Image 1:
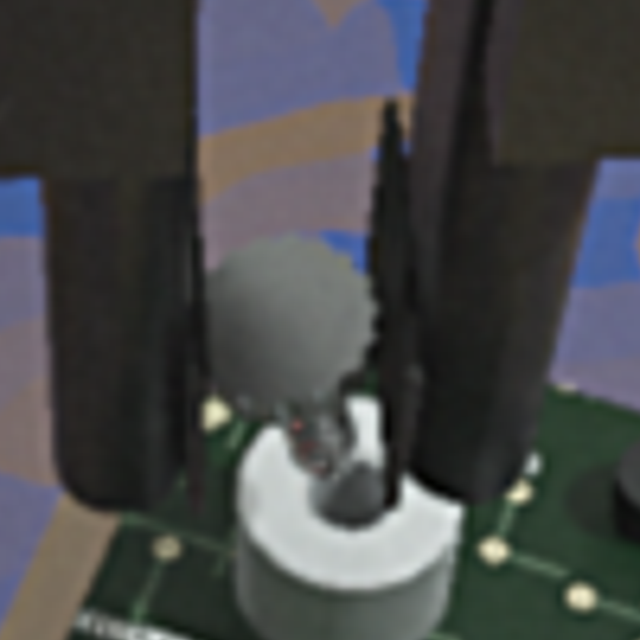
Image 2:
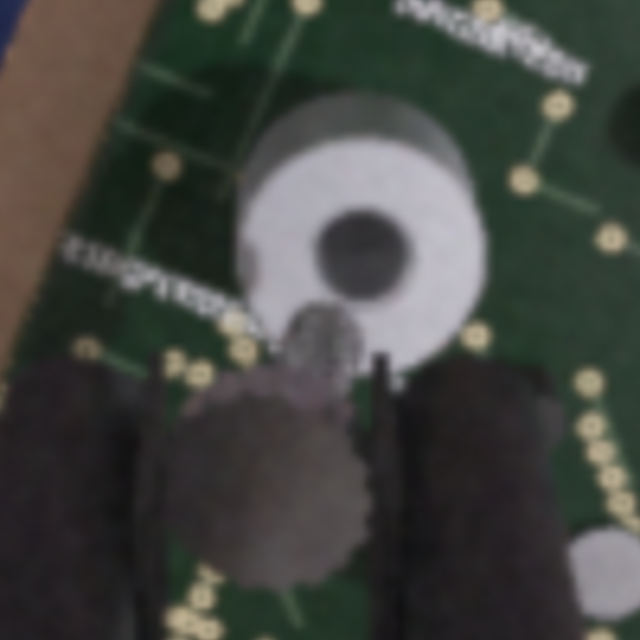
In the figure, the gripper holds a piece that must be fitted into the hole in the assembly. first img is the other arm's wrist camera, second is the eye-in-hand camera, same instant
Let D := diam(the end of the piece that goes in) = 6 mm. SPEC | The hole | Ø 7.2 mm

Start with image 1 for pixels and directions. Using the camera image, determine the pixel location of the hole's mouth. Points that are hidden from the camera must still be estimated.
(350, 489)

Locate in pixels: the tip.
(325, 446)

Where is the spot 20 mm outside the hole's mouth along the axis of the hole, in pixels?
(363, 358)

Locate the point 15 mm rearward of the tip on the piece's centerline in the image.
(297, 368)

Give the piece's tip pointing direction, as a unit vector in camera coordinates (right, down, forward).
[0.24, 0.42, 0.87]

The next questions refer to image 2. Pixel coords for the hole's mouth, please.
(361, 259)

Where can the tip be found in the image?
(327, 335)

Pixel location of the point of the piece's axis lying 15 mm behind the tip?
(288, 430)

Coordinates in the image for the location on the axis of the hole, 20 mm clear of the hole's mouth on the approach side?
(370, 344)

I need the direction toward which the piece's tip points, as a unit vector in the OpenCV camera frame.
[0.19, -0.29, 0.94]

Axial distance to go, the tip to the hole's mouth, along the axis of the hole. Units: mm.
11 mm

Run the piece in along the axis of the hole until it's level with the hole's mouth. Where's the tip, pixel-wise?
(324, 289)

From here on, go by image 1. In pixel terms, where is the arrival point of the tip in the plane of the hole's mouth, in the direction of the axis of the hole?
(319, 514)

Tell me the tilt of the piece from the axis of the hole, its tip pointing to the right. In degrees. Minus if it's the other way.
+10

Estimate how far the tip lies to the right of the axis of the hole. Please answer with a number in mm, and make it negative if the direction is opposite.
-2

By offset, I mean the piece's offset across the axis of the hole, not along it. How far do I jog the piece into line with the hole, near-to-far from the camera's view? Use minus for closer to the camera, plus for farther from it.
+3 mm

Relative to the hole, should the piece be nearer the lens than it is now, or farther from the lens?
Farther

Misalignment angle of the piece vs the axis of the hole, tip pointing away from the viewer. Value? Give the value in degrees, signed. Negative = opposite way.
+9

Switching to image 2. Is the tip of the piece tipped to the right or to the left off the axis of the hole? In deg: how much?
12 degrees right

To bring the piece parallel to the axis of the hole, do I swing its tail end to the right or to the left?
right
